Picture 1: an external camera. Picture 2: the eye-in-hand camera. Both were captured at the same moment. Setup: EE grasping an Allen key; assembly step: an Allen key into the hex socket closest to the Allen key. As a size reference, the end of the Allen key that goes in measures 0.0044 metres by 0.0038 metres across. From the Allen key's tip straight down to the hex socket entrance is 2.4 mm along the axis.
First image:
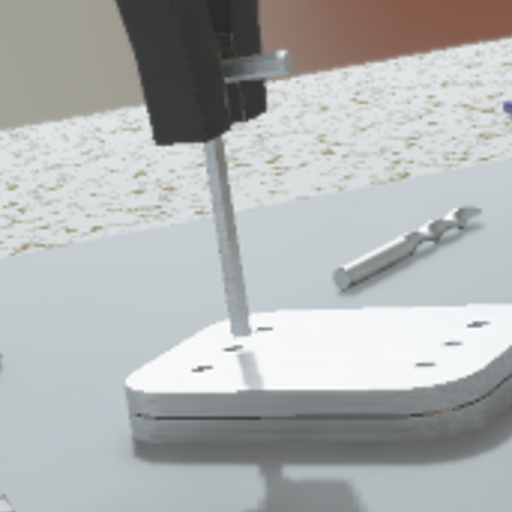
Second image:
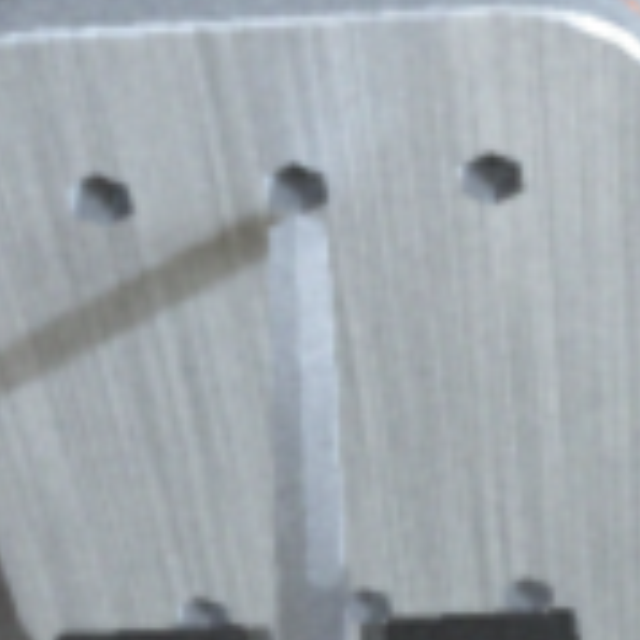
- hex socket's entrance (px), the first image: (233, 348)
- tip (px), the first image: (242, 336)
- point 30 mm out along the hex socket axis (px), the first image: (211, 197)
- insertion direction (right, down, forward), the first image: [0.16, 0.96, 0.25]
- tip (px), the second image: (298, 236)
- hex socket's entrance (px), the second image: (296, 189)
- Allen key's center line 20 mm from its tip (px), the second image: (306, 433)
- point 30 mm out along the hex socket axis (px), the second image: (268, 514)
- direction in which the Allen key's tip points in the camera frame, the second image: [-0.14, -0.63, 0.76]
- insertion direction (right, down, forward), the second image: [-0.06, -0.67, 0.74]
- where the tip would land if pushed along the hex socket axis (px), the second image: (300, 214)
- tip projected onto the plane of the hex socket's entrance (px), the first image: (243, 348)
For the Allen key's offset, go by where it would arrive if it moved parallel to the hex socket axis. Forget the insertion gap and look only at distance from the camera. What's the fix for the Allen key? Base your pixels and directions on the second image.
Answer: Move it toward the camera.
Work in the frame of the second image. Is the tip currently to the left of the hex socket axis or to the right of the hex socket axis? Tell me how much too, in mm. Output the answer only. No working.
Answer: 0.4 mm right
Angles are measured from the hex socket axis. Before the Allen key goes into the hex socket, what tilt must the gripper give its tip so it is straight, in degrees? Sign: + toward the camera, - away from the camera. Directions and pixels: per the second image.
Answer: +3°
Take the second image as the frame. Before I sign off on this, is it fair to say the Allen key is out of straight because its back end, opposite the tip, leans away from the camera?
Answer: No
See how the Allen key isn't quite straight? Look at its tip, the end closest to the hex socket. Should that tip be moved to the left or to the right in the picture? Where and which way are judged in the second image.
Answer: Right
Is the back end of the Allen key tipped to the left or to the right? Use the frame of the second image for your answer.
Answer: right
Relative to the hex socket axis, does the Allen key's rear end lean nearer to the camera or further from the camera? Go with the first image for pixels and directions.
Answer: further
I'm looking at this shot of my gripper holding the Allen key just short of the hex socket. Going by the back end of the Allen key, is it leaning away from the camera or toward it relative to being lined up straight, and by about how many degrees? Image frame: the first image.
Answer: Away from the camera, 5°
